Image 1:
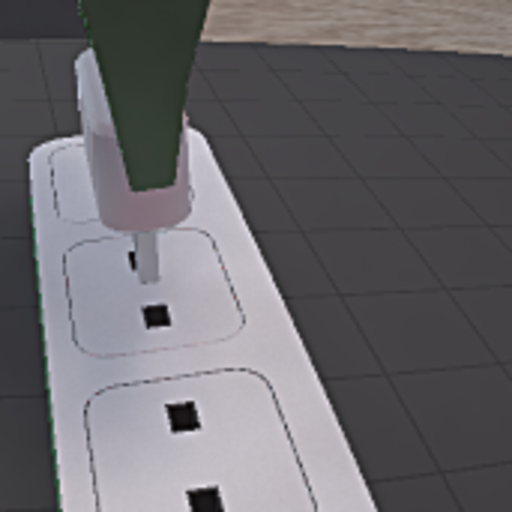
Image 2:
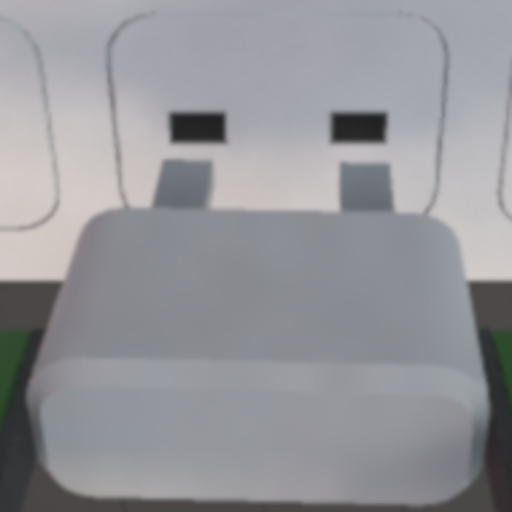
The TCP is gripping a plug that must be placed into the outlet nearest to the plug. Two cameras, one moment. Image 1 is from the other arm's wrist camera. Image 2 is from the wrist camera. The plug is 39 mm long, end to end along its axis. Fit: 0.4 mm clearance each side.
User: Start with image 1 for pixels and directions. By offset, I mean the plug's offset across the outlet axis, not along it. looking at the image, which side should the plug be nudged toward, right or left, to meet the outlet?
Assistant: right
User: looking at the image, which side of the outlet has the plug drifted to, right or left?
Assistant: left
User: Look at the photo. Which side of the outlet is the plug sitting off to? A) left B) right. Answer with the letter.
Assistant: A
